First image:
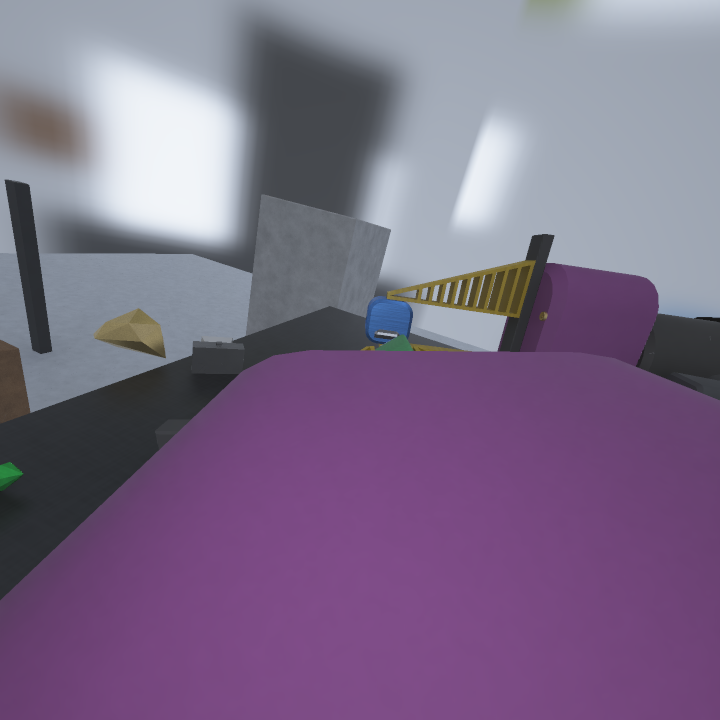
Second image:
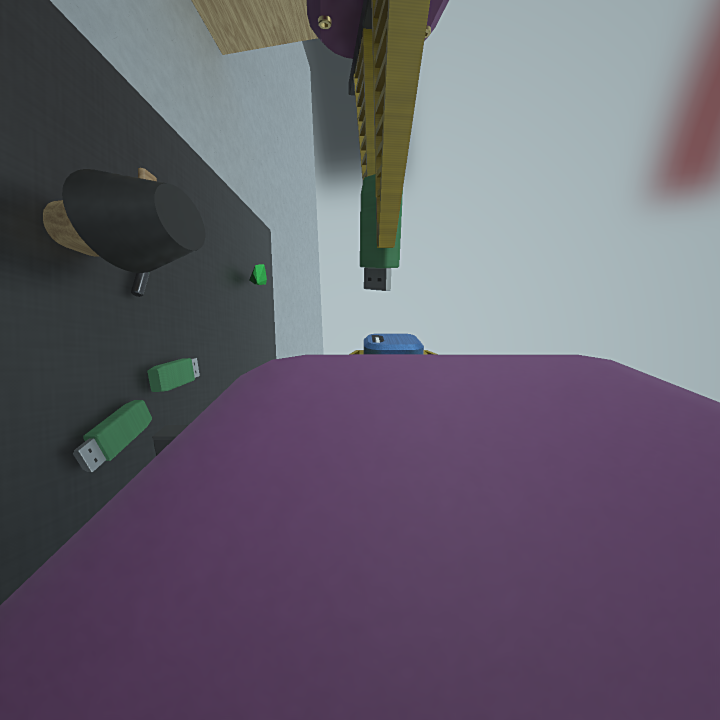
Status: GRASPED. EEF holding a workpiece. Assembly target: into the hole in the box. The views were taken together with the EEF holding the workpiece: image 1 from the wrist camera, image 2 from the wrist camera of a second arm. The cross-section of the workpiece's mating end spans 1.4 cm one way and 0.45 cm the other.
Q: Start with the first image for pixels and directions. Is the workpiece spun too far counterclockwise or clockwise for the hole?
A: Counterclockwise

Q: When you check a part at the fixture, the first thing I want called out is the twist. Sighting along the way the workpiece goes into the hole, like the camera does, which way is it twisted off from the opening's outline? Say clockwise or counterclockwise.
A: counterclockwise
